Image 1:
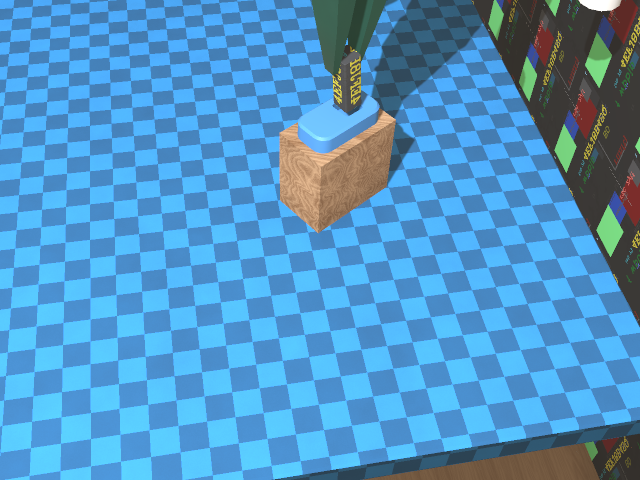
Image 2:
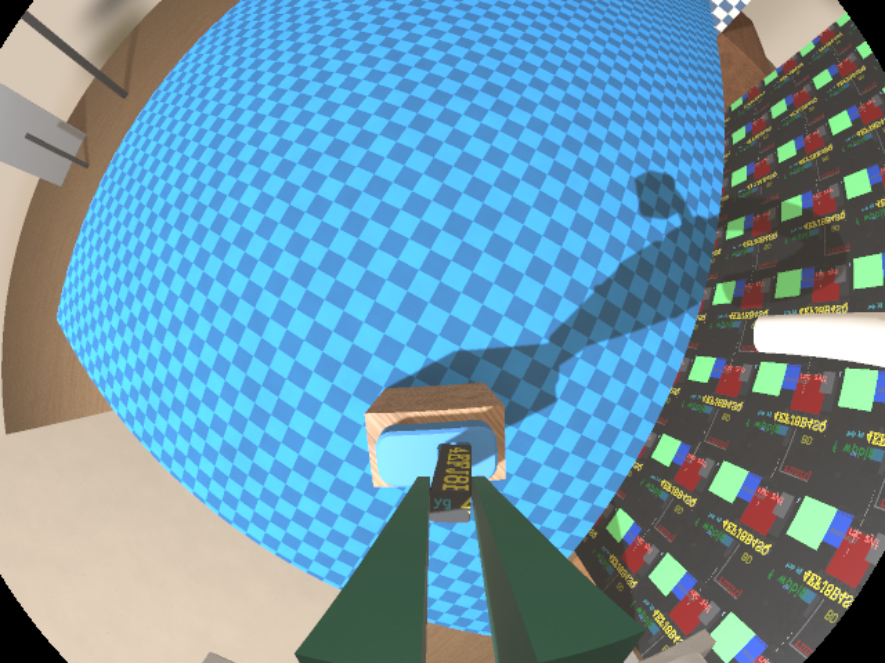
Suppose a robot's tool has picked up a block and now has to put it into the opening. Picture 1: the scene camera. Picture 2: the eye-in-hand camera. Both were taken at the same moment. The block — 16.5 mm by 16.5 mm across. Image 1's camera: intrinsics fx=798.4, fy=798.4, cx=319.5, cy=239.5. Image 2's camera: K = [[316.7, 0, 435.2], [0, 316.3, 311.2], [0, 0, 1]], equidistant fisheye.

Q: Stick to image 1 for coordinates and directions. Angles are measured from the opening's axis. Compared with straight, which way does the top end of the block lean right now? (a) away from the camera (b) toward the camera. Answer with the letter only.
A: b
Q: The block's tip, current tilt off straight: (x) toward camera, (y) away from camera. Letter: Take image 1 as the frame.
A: y
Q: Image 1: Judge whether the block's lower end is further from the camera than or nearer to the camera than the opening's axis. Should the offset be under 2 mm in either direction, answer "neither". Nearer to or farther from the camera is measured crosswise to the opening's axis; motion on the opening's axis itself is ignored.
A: neither
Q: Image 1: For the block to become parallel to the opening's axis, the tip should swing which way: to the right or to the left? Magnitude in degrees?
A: left, 4°
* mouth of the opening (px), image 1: (347, 106)
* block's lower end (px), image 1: (347, 103)
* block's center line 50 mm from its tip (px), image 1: (346, 54)
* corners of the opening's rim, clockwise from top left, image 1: (331, 105), (347, 95), (363, 107), (347, 117)
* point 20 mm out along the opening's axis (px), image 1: (349, 86)
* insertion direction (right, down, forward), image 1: [-0.03, 0.63, 0.77]
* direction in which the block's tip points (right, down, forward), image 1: [0.05, 0.58, 0.82]
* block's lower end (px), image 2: (455, 458)
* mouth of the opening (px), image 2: (454, 457)
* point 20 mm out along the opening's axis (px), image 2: (457, 473)
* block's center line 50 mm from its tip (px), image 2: (449, 506)
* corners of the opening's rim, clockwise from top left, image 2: (436, 443), (470, 441), (471, 470), (439, 473)
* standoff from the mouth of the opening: 2.6 mm
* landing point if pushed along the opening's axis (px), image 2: (455, 456)
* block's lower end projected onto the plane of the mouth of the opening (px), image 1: (347, 105)
